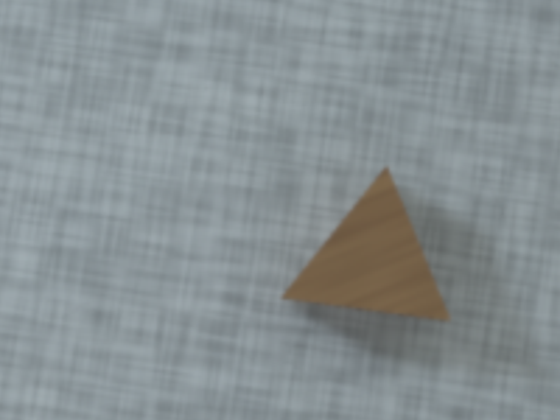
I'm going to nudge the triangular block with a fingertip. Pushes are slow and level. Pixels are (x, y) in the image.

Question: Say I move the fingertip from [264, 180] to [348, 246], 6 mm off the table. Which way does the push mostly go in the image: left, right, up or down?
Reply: right

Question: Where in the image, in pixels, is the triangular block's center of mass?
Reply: [369, 262]

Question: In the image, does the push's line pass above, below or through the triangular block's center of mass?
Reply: Through it

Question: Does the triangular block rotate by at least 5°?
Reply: No.
